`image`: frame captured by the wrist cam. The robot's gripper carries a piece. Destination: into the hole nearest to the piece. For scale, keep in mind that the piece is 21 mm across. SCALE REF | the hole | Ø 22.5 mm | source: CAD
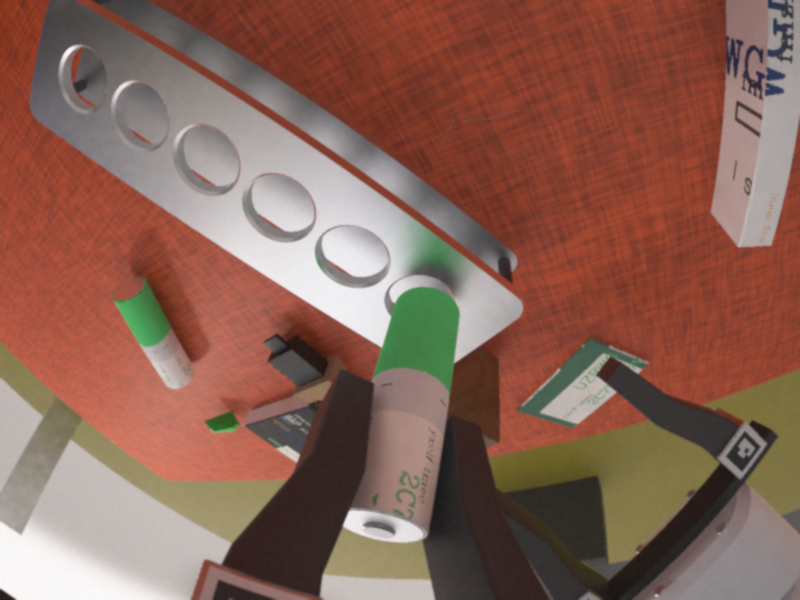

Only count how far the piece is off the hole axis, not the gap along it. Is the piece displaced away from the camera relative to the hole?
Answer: No
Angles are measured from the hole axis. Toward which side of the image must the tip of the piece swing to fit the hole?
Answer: Left
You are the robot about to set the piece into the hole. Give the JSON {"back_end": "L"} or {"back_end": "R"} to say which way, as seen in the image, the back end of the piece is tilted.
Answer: {"back_end": "L"}
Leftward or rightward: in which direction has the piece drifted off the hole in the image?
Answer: Rightward
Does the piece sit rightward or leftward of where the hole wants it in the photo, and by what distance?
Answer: Rightward, 2.3 mm
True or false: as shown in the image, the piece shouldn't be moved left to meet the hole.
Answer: False
